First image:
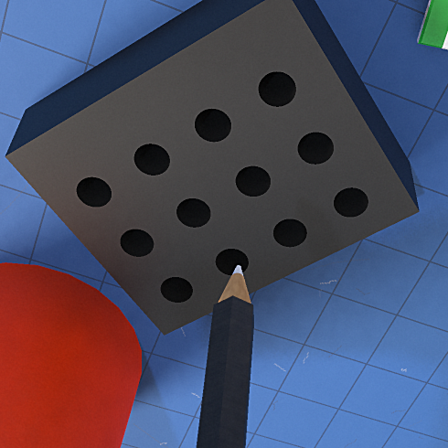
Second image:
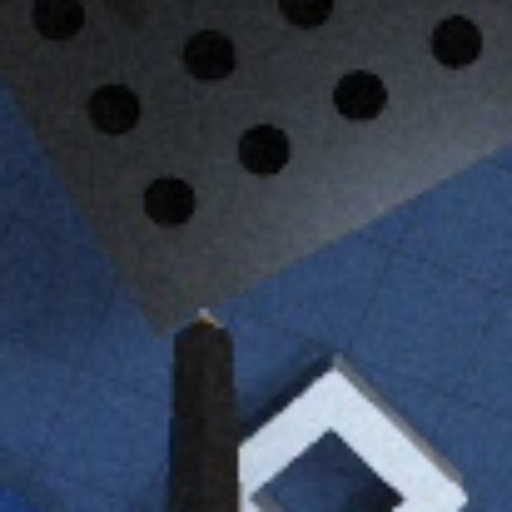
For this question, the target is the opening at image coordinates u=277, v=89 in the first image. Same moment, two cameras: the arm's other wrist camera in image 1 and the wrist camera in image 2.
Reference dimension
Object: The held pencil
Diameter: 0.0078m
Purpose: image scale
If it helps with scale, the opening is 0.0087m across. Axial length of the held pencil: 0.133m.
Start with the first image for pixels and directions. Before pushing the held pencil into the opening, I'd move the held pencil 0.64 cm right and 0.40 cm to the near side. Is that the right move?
Yes. It's already straight, so go ahead.
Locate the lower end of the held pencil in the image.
(238, 267)
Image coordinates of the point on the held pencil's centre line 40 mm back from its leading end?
(223, 424)
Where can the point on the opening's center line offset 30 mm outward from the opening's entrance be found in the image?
(276, 155)
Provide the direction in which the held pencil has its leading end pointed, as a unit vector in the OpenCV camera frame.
[0.02, -0.65, 0.76]
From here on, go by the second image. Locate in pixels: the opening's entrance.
(169, 202)
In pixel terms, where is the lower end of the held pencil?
(202, 311)
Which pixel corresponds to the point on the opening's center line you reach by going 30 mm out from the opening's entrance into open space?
(161, 257)
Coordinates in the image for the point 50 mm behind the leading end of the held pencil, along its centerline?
(203, 480)
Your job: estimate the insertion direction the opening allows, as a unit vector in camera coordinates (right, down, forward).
[0.01, -0.08, 1.00]
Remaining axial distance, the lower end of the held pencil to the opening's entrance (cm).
6.39 cm
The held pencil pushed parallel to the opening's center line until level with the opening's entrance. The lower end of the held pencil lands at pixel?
(210, 181)
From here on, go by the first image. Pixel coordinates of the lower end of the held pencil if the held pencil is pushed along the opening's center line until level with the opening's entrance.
(248, 104)
